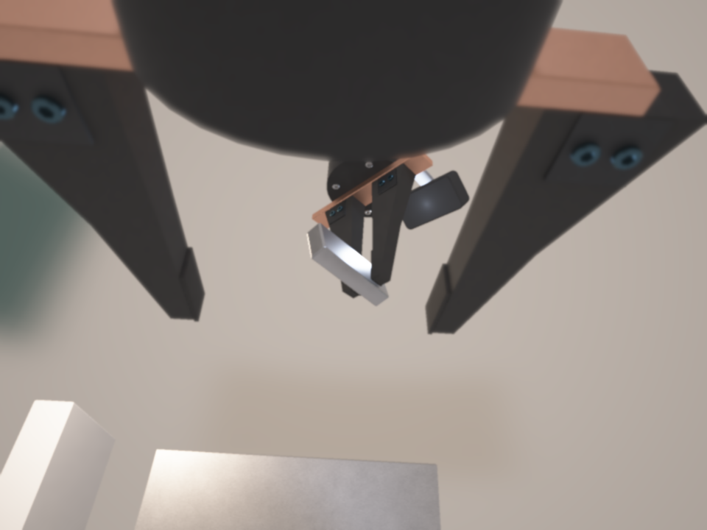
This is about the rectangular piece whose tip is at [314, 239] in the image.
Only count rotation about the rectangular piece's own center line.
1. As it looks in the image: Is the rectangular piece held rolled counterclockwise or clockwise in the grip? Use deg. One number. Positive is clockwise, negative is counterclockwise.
-17
